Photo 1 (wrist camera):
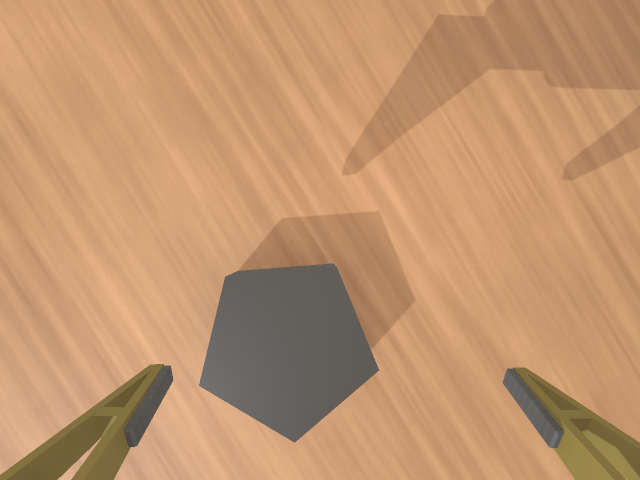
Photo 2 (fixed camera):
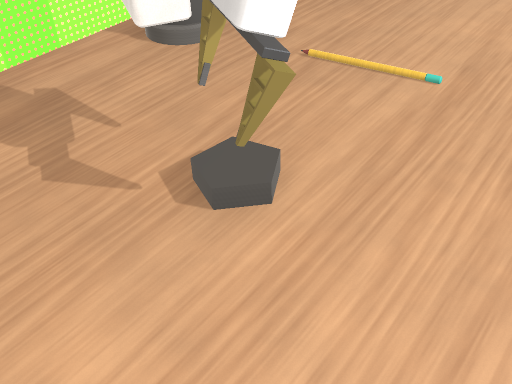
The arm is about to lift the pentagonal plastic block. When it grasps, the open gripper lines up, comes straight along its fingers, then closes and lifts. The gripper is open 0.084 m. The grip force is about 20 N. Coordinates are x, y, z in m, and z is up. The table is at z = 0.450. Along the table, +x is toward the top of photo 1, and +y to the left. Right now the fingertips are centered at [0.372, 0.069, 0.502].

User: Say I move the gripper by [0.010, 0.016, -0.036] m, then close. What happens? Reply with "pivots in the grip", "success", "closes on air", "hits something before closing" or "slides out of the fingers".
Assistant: success

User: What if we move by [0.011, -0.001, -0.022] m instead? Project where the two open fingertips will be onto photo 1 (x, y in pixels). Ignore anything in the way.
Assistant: [206, 308] and [465, 311]

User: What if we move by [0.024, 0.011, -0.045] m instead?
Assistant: [196, 262] and [407, 265]
